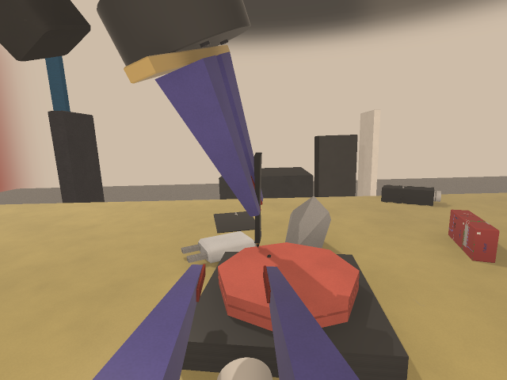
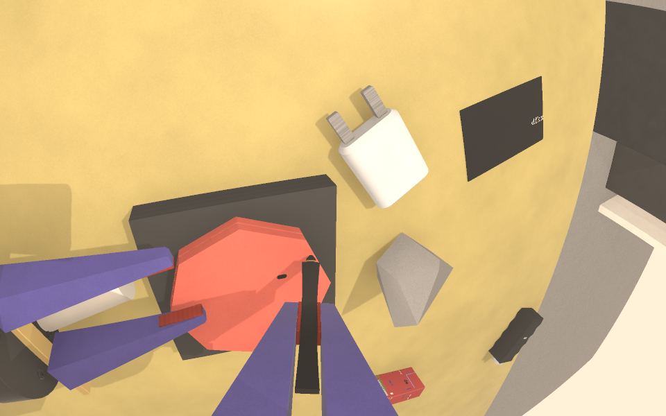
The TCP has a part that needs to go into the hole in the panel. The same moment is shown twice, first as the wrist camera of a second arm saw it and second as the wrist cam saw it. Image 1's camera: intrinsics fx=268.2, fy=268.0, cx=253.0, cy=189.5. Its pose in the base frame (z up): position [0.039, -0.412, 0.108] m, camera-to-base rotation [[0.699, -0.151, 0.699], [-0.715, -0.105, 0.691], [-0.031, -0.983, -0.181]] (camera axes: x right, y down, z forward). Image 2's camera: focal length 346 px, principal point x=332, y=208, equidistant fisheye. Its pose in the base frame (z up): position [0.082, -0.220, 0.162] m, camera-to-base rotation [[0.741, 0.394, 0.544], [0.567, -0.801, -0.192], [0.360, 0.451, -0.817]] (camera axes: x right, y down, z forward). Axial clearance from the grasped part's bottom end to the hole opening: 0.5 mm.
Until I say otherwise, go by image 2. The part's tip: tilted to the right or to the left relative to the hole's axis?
right
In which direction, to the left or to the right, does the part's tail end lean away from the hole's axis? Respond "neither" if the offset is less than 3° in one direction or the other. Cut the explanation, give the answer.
left
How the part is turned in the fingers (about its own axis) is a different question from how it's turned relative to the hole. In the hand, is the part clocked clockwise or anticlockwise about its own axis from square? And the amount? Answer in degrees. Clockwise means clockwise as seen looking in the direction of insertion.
Hard to tell from this view: probably between 17° clockwise and 15° anticlockwise. A closer look or another angle would help.
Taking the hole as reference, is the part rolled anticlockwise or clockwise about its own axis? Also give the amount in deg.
Can't tell exactly from this view: probably between 27° clockwise and 5° anticlockwise. A closer look or another angle would help.
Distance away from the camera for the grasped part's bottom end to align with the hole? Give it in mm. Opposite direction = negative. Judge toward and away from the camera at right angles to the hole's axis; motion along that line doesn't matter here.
+5
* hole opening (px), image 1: x=269, y=256
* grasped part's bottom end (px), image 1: x=257, y=246
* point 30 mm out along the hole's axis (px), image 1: x=268, y=214
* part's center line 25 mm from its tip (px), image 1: x=257, y=219
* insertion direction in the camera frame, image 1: [0.03, 0.98, 0.18]
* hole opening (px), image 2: x=281, y=276
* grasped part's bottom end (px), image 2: x=311, y=256
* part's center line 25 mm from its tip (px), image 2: x=309, y=291
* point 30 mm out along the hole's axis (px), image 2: x=298, y=317
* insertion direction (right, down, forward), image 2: [-0.36, -0.45, 0.82]
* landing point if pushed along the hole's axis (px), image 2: x=310, y=255
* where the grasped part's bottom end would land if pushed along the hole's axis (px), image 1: x=257, y=247
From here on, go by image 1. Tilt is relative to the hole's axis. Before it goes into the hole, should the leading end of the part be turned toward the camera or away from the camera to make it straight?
toward
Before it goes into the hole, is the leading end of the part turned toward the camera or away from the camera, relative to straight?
away
